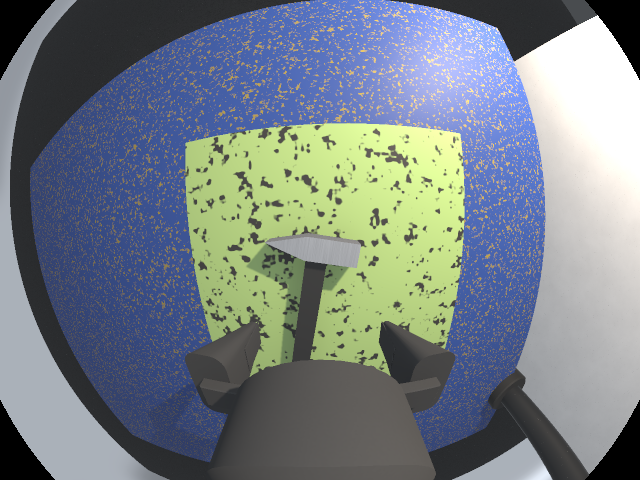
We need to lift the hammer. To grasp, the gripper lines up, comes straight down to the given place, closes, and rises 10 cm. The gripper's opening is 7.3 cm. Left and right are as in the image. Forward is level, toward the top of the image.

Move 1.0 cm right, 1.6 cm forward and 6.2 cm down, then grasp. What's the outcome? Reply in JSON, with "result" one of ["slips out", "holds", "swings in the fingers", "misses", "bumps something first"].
{"result": "misses"}

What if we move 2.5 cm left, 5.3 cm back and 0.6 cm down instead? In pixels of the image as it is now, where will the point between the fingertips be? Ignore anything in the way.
(285, 384)

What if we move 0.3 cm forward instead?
(319, 329)
